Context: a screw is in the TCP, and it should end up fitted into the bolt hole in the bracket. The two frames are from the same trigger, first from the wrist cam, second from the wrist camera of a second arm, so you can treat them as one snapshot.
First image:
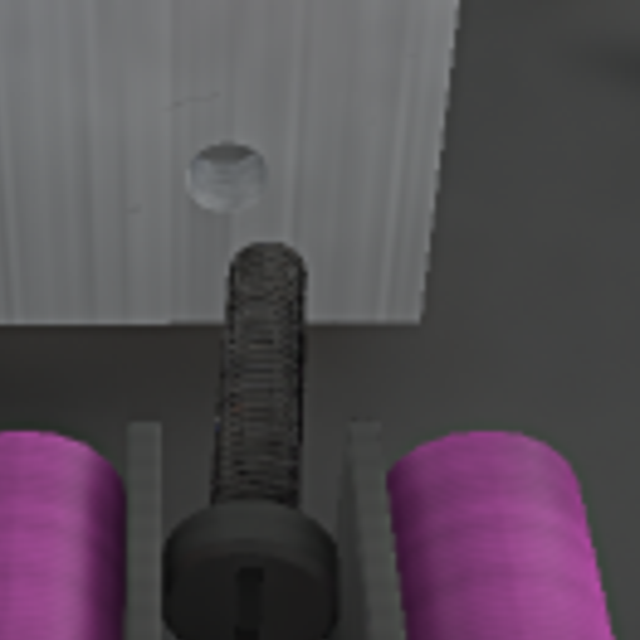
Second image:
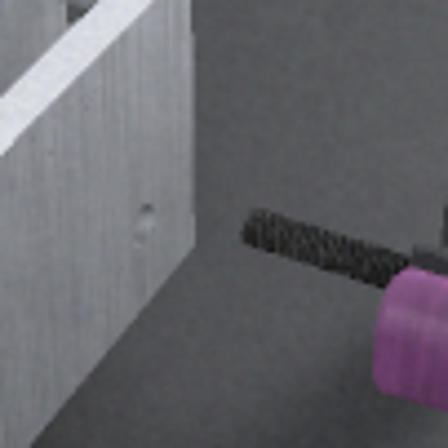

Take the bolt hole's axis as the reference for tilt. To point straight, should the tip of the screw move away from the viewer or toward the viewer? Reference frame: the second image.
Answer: toward
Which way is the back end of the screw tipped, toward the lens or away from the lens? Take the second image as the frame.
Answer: Toward the lens
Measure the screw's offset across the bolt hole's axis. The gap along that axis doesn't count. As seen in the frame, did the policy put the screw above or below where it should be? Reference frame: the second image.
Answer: Above
